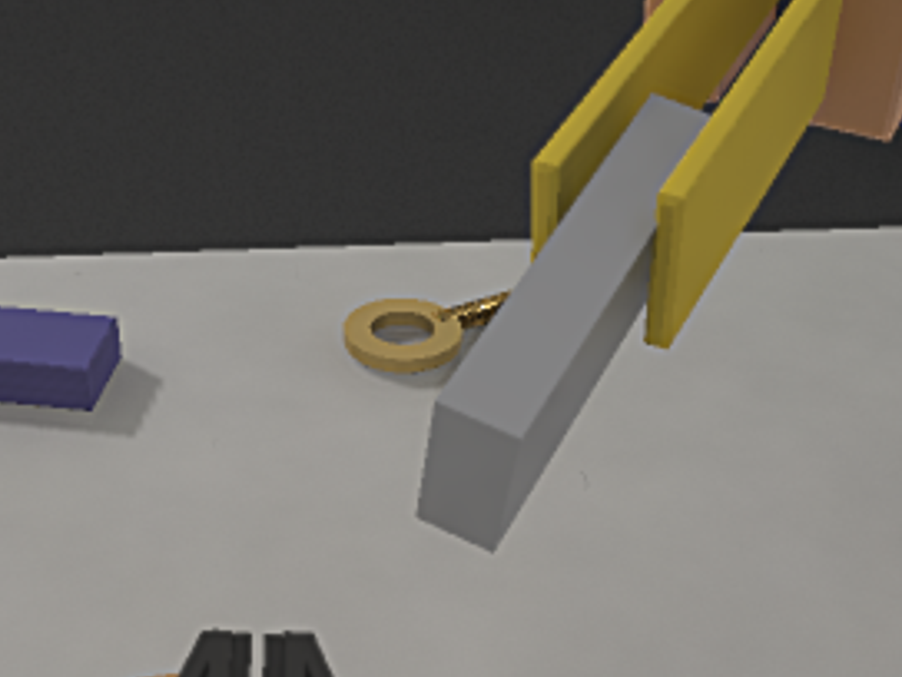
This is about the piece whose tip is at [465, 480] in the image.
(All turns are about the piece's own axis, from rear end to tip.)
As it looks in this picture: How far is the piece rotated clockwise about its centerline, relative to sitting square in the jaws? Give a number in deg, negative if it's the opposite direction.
9.6

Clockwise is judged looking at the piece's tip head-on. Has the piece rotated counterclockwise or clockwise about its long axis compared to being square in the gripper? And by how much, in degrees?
clockwise, 9.6°
